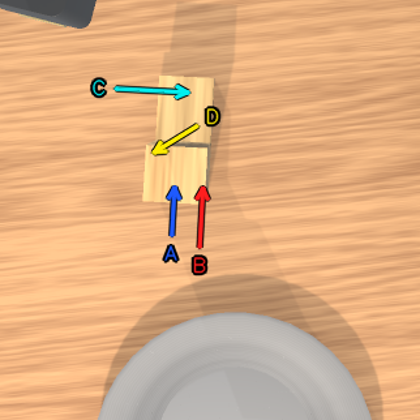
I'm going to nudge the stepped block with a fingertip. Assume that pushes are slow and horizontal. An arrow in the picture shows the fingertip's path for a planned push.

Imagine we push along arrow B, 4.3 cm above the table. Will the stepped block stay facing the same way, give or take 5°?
No
